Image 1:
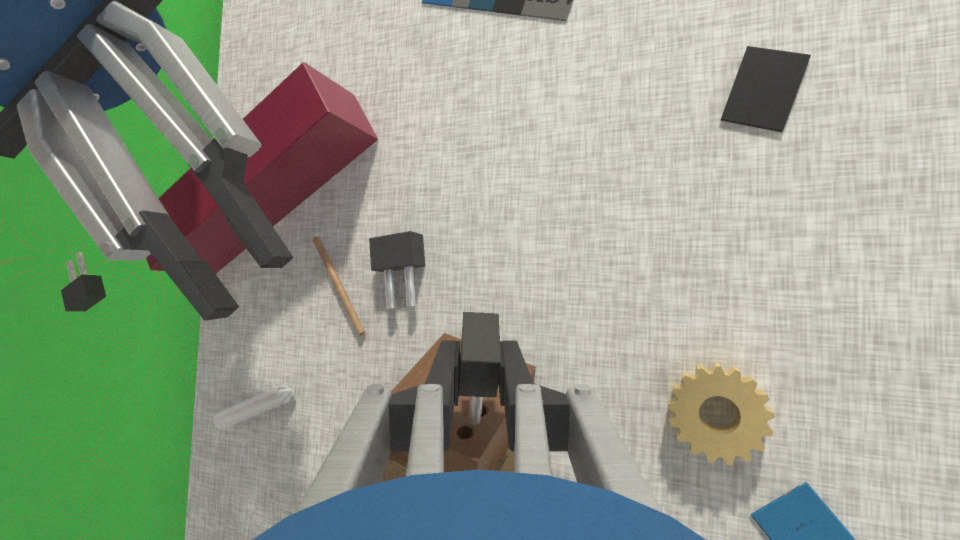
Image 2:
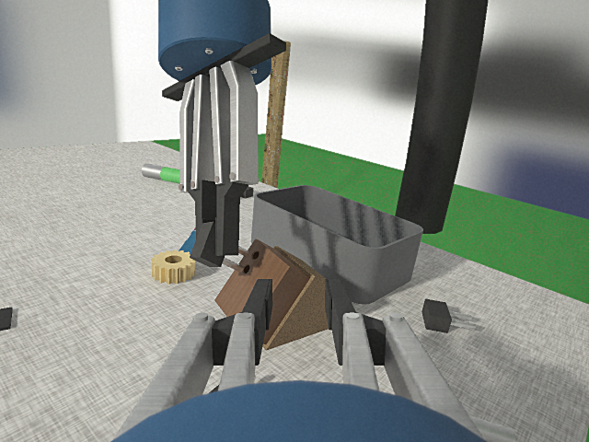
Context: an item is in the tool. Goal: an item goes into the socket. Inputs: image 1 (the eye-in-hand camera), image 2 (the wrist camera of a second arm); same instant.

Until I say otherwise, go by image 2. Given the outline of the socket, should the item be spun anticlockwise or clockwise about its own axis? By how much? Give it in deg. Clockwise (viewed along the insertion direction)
Clockwise, 28°
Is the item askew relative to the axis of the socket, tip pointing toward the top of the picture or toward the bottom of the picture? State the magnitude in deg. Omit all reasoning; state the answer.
Down, 1°
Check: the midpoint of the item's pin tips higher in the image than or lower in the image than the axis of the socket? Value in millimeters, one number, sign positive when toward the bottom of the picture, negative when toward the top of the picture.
2
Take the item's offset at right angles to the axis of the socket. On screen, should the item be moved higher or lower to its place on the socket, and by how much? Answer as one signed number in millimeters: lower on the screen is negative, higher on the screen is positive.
+2 mm
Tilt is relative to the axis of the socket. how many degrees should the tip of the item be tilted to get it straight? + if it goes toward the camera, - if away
-3°
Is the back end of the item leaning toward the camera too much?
No
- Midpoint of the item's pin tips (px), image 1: (474, 407)
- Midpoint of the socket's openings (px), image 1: (471, 420)
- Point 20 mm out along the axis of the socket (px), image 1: (472, 383)
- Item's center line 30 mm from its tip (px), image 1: (479, 351)
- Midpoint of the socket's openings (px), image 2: (250, 261)
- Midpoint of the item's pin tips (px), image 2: (243, 261)
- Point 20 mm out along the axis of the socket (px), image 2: (230, 251)
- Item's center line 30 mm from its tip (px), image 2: (210, 244)
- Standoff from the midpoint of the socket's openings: 6 mm
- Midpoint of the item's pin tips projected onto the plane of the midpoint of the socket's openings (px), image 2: (249, 264)
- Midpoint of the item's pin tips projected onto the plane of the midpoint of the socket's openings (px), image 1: (474, 416)
